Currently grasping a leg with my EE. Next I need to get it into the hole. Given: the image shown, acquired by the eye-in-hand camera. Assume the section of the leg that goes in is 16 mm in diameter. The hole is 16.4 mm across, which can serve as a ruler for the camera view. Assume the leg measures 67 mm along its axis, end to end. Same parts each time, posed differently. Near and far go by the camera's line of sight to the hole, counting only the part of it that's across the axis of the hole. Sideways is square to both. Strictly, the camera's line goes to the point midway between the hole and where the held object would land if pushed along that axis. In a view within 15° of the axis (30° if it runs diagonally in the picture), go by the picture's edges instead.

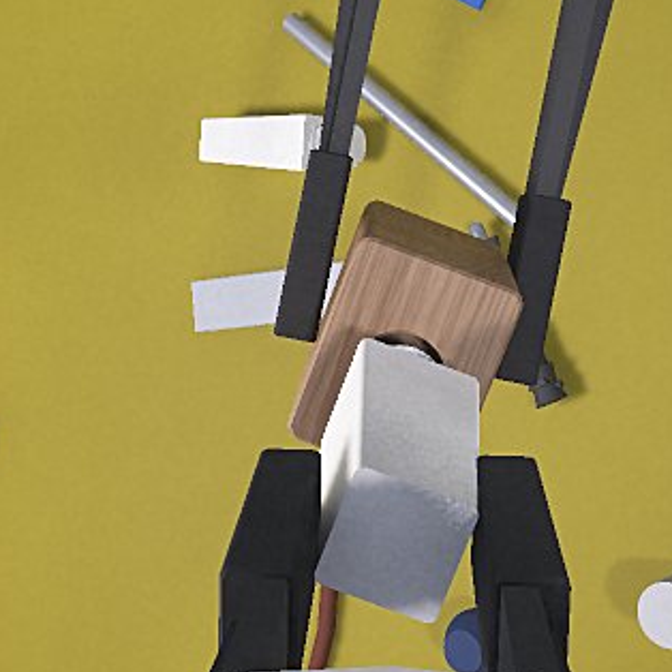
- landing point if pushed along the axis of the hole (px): (400, 377)
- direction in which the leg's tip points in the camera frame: [0.02, -0.15, 0.99]

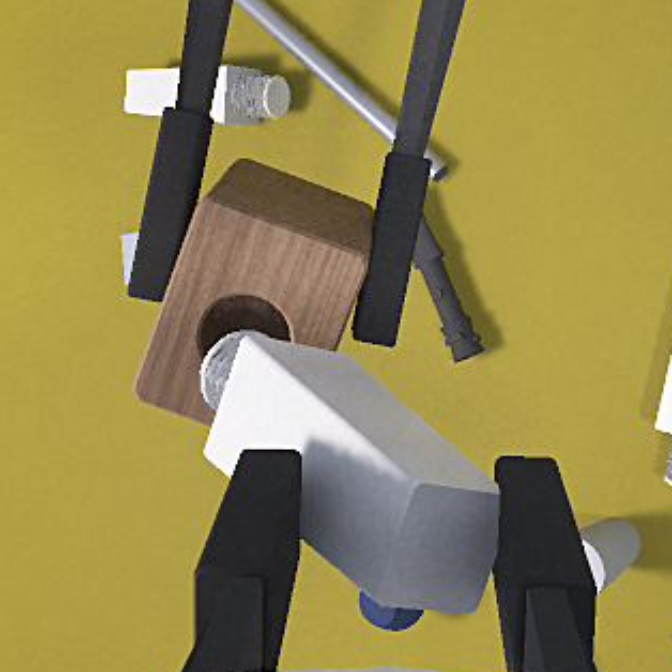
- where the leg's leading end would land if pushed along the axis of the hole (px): (248, 353)
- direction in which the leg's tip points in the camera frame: [-0.50, -0.22, 0.84]

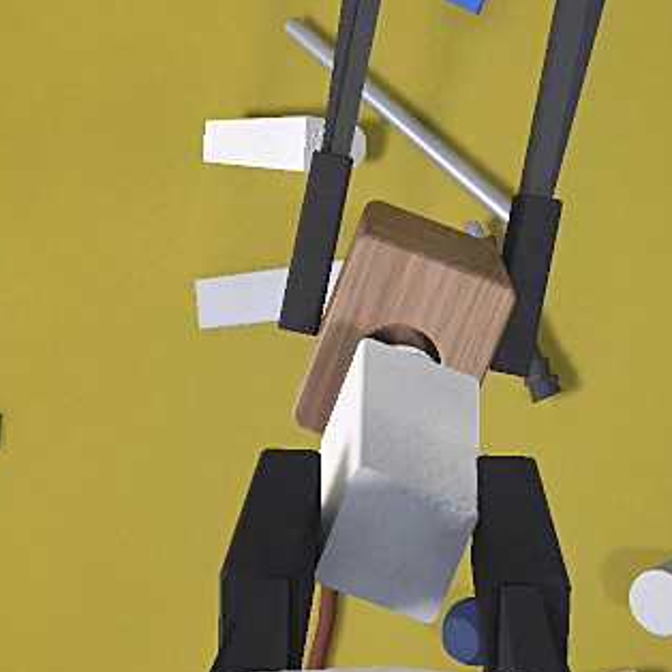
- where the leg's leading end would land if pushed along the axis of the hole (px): (401, 360)
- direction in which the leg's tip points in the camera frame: [0.02, -0.15, 0.99]

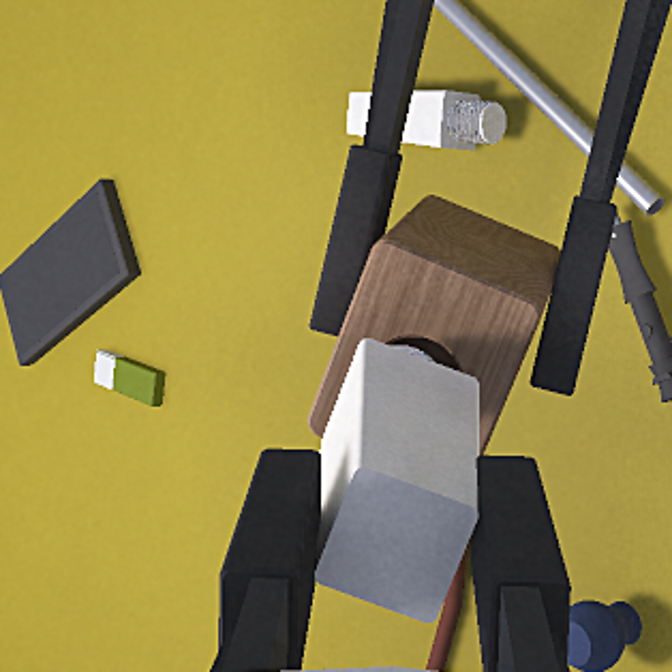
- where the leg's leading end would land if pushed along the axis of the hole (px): (404, 380)
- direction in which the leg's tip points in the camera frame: [0.02, -0.15, 0.99]

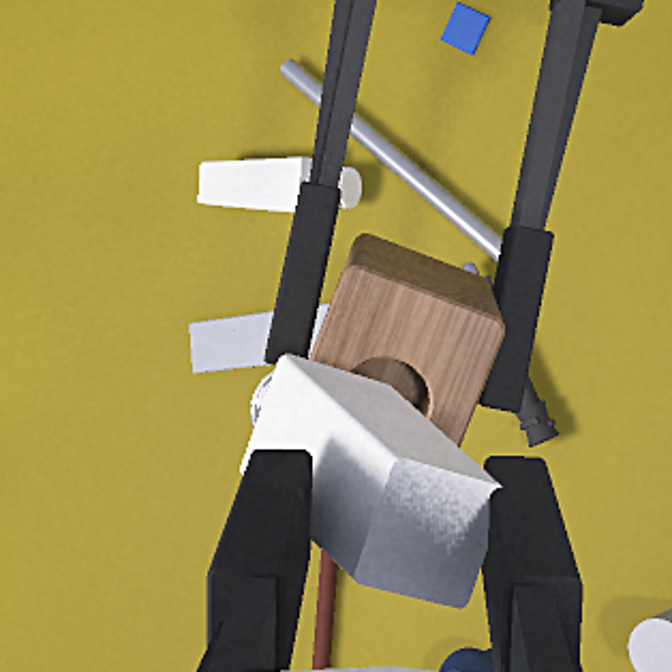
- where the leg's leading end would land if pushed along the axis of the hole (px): (300, 386)
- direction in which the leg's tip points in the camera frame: [-0.34, -0.08, 0.94]

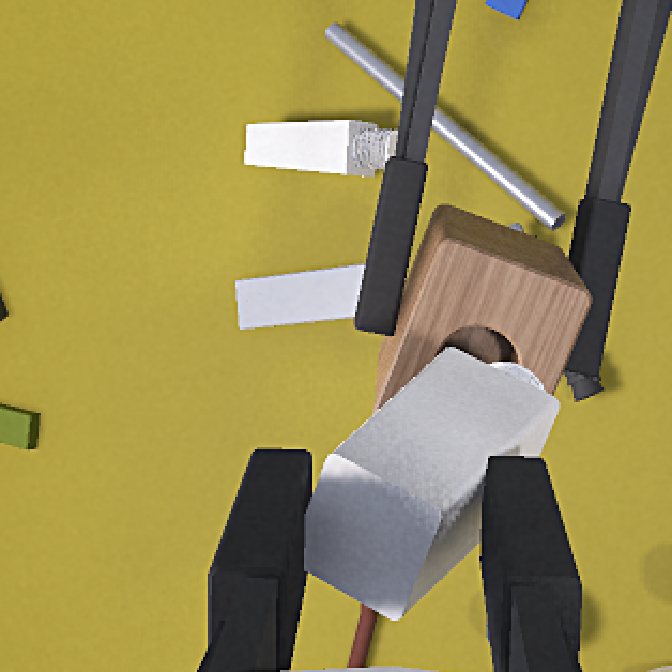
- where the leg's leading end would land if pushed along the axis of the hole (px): (496, 360)
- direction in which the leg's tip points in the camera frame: [0.36, -0.10, 0.93]

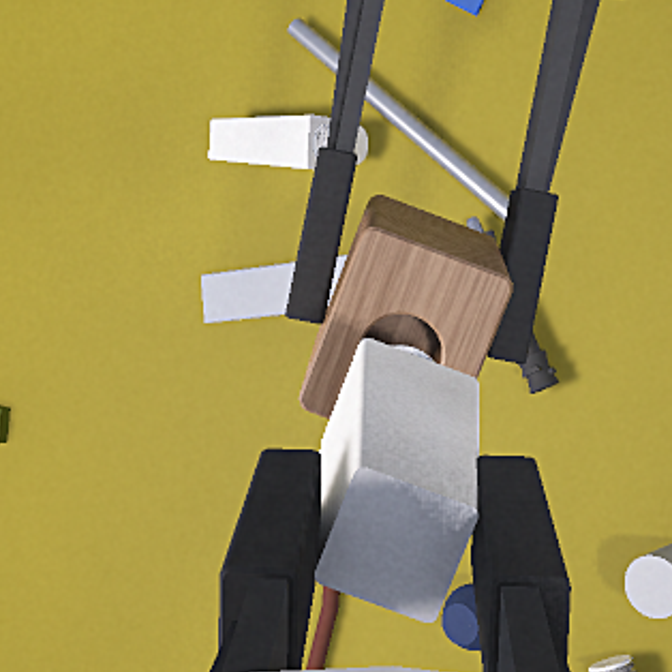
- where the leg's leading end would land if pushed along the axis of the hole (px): (401, 344)
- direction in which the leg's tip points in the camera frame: [0.02, -0.15, 0.99]

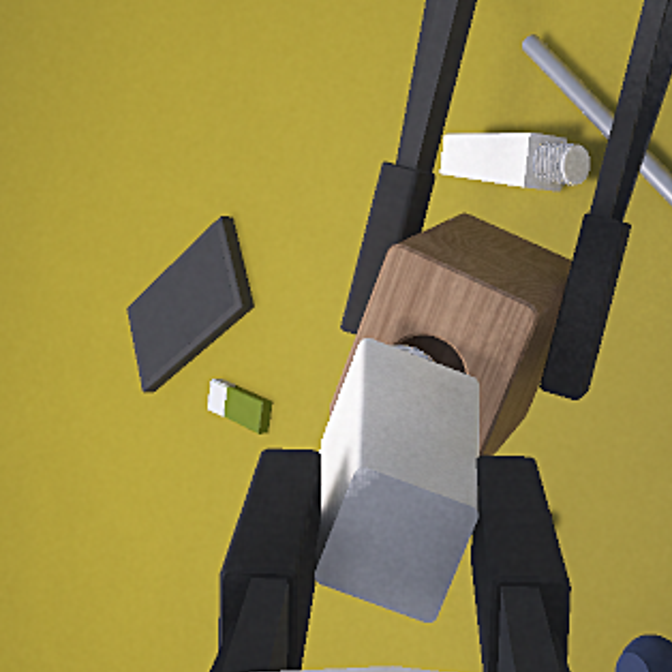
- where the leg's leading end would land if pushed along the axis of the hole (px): (437, 356)
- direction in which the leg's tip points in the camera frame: [0.02, -0.15, 0.99]
